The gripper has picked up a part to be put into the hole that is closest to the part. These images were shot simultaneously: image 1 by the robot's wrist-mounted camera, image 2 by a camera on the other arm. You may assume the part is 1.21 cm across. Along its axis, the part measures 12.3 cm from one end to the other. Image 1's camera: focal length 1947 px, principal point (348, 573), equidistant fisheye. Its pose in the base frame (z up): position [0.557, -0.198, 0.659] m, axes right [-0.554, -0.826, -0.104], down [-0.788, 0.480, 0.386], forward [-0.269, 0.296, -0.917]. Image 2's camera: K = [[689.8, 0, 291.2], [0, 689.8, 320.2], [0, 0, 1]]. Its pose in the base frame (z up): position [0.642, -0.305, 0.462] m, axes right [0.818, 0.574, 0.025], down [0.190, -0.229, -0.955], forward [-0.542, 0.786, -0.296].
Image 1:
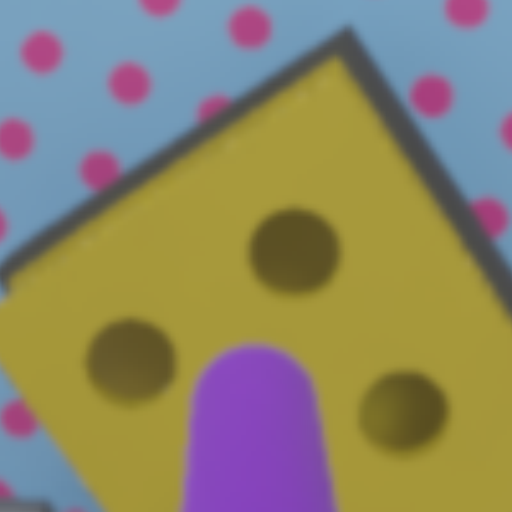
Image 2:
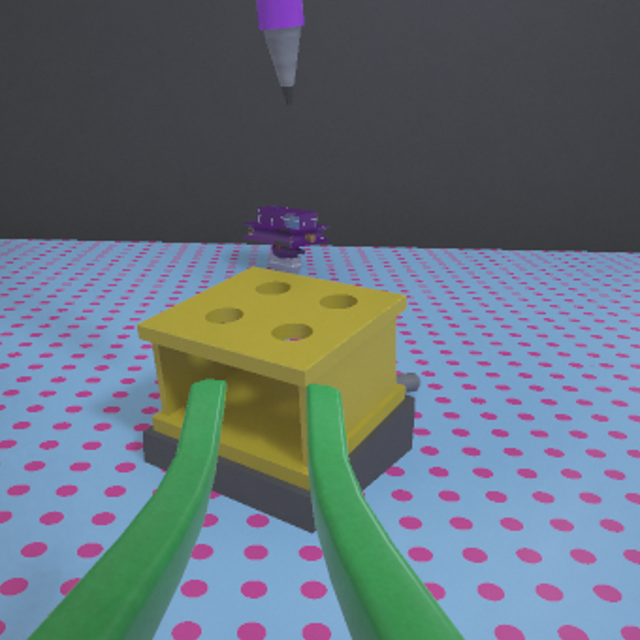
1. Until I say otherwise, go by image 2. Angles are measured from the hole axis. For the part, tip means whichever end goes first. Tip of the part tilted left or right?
Right
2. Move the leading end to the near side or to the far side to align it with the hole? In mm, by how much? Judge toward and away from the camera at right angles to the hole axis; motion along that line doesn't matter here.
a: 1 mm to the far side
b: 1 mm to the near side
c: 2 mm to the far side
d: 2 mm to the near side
d
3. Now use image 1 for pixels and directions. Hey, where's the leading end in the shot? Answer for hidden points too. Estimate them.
(252, 363)
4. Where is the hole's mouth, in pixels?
(294, 254)
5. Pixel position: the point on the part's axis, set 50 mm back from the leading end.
(258, 492)
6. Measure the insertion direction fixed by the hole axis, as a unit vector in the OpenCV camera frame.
[-0.02, -0.31, 0.95]
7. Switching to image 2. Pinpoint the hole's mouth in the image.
(292, 331)
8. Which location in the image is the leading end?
(289, 104)
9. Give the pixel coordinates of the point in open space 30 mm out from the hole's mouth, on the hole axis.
(286, 241)
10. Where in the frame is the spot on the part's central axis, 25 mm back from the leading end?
(279, 6)
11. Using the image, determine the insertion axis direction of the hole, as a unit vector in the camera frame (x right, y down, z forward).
[0.06, 0.91, 0.41]
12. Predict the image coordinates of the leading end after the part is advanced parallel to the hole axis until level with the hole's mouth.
(301, 328)
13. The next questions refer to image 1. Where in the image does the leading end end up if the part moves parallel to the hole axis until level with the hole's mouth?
(268, 260)
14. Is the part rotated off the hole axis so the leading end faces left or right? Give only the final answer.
Left
